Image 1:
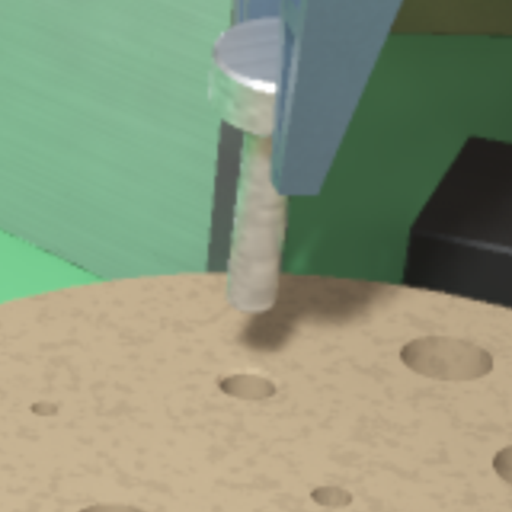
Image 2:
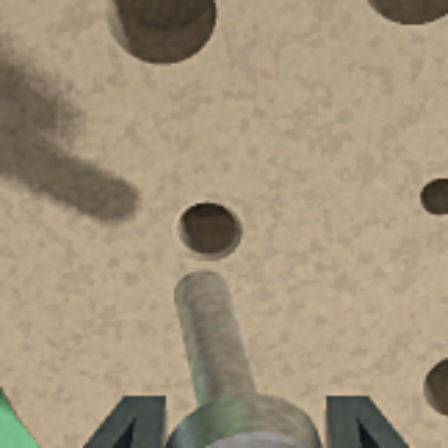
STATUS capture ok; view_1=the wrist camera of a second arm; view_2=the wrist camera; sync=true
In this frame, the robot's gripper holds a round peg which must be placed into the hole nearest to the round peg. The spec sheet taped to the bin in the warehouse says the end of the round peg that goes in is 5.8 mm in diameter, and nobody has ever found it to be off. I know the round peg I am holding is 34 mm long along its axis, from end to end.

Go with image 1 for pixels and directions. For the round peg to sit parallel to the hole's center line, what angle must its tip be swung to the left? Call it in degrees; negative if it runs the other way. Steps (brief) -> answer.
Tip at [250, 302]
20 mm back along its center line: [268, 157]
If it were straight, that would be at [267, 143]
The difference has a component of 2.6 px to the right
At about 9.15 px/mm, that's 2.6 / 9.15 = 0.3 mm
Its tail end leans asin(0.3 / 20) = 1° that way, so its tip points to the left
=> -1
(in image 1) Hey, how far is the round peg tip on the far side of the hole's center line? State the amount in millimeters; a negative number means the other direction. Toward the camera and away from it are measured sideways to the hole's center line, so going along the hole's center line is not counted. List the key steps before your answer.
Image 1: tip at [250, 302], hole at [248, 383]
Image 2: tip at [200, 289], hole at [207, 231]
Let g be the gap along the axis, d the offset away from image 1's camera, and s the offset to the right in image 1
s ≈ -0.9 mm
In image 1 it looks 9.3 mm out along the axis: 0.86 g + 0.5 d = 9.3
In image 2 it looks -0.5 mm across the axis (right is positive): -0.98 d + 0.21 s = -0.5
Solving: g = 10.6 mm, d = 0.3 mm
=> +0.3
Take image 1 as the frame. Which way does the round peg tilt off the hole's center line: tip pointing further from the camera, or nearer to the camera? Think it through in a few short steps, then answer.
Tip at [250, 302]
20 mm back along its center line: [268, 157]
If it were straight, that would be at [267, 143]
The difference has a component of 11.8 px nearer to the camera
At about 3.87 px/mm, that's 11.8 / 3.87 = 3.0 mm
Its tail end leans asin(3.0 / 20) = 9° that way, so its tip points further from the camera
=> Further
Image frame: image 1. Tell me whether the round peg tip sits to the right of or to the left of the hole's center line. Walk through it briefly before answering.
Tip at [250, 302], hole at [248, 383]
Gap along the axis ≈ 10.6 mm
Pushed straight in, it lands at [241, 381]
Its miss has a component of 7.5 px to the left
Scale that way ≈ 8.57 px/mm
Offset = 7.5 / 8.57 = 0.9 mm
=> Left
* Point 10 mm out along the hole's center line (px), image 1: [256, 308]
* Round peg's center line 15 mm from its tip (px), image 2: [221, 375]
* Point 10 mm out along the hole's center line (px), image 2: [205, 280]
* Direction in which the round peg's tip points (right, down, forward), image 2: [-0.15, -0.62, 0.77]
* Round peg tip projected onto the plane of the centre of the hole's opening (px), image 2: [202, 237]
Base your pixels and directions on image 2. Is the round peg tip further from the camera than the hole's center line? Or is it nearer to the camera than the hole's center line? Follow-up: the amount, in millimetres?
Further, 0.8 mm
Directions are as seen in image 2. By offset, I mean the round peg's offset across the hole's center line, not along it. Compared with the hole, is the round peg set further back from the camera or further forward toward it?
Further back
